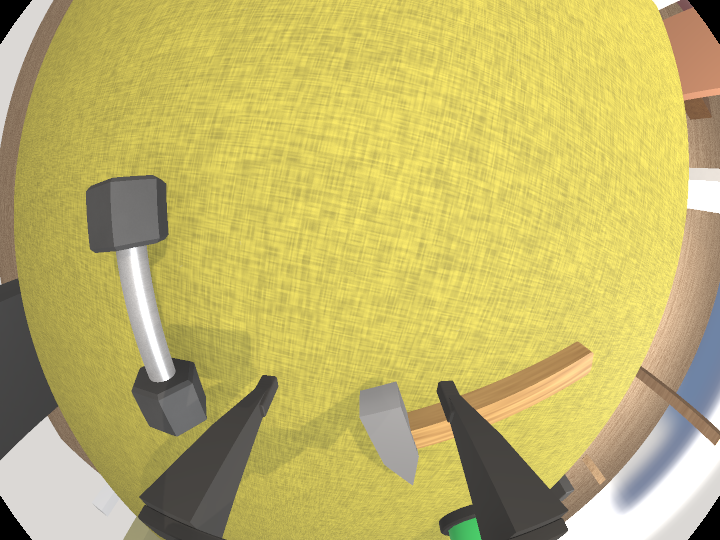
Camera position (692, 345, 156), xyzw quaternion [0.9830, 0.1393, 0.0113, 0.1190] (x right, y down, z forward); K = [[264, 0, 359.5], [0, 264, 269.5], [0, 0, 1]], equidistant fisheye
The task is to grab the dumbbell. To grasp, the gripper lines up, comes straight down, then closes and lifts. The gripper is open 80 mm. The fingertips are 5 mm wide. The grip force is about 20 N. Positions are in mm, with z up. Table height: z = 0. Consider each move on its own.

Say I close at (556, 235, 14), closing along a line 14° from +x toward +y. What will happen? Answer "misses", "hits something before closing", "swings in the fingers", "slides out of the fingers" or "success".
success

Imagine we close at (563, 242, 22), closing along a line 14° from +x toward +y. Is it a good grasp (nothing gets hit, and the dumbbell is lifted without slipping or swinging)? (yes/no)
yes
